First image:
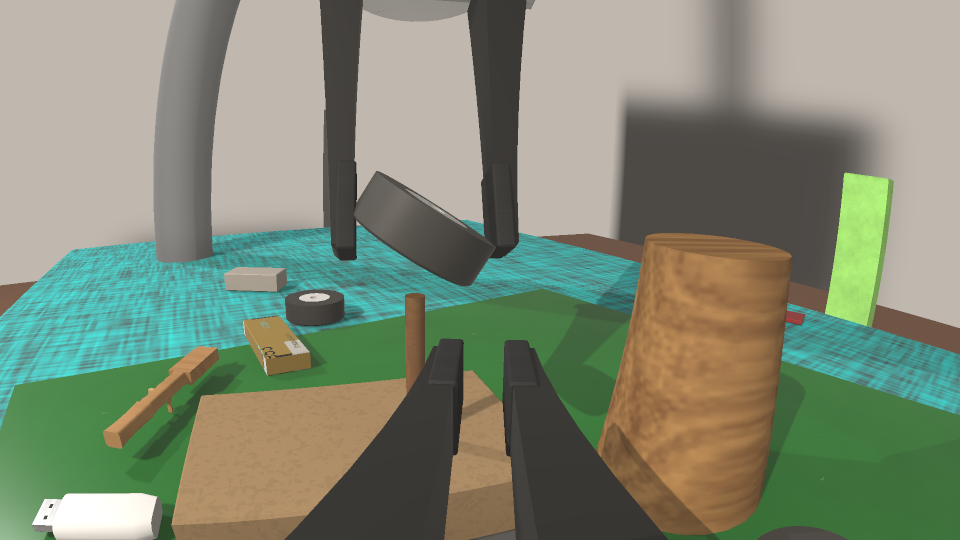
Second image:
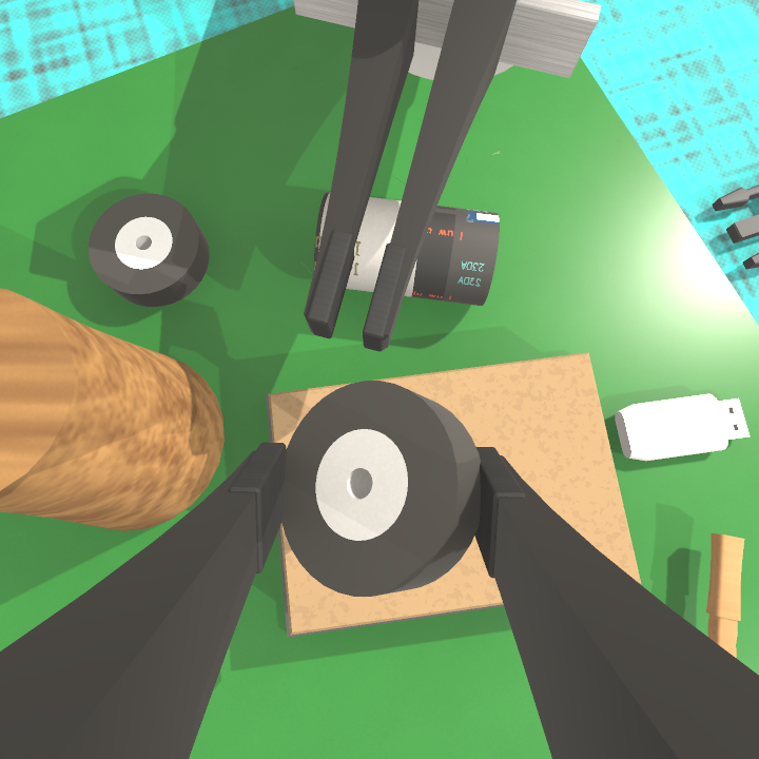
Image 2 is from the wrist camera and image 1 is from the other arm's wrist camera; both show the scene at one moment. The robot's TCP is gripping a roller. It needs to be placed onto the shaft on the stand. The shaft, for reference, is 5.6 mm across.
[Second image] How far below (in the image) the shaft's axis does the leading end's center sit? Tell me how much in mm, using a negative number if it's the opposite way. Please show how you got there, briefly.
Leading end at (394, 488), shaft at (391, 462)
Gap along the axis ≈ 12.2 mm
Pushed straight on, it lands at (393, 489)
Its miss has a component of 27.8 px toward the bottom of the picture
Scale that way ≈ 4.32 px/mm
Offset = 27.8 / 4.32 = 6.4 mm
Answer: 6.4
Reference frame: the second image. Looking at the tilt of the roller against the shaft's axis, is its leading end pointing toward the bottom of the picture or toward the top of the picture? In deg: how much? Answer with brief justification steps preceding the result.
Leading end at (394, 488)
10 mm back along its center line: (369, 484)
If it were straight, that would be at (396, 486)
The difference has a component of 2.2 px toward the top of the picture
At about 5.22 px/mm, that's 2.2 / 5.22 = 0.4 mm
Its back end leans asin(0.4 / 10) = 2° that way, so its leading end points toward the bottom of the picture
Answer: Down, 2°
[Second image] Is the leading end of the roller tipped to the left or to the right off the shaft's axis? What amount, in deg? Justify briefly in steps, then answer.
Leading end at (394, 488)
10 mm back along its center line: (369, 484)
If it were straight, that would be at (396, 486)
The difference has a component of 26.7 px to the left
At about 5.13 px/mm, that's 26.7 / 5.13 = 5.2 mm
Its back end leans asin(5.2 / 10) = 31° that way, so its leading end points to the right
Answer: Right, 31°
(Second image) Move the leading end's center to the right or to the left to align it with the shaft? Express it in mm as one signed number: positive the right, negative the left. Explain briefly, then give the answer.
Leading end at (394, 488), shaft at (391, 462)
Gap along the axis ≈ 12.2 mm
Pushed straight on, it lands at (393, 489)
Its miss has a component of 1.8 px to the right
Scale that way ≈ 4.26 px/mm
Offset = 1.8 / 4.26 = 0.4 mm
Answer: -0.4
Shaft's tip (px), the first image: (415, 295)
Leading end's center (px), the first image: (411, 248)
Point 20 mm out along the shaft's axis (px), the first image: (415, 224)
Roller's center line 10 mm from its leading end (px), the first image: (429, 219)
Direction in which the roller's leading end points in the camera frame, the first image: [-0.55, 0.83, 0.11]
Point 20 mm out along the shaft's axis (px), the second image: (393, 454)
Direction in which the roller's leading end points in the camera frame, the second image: [0.52, 0.23, 0.82]
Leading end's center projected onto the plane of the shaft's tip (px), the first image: (410, 289)
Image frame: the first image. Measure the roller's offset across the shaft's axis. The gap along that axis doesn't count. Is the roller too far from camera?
Yes
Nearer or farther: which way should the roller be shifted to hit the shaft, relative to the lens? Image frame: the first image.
Nearer
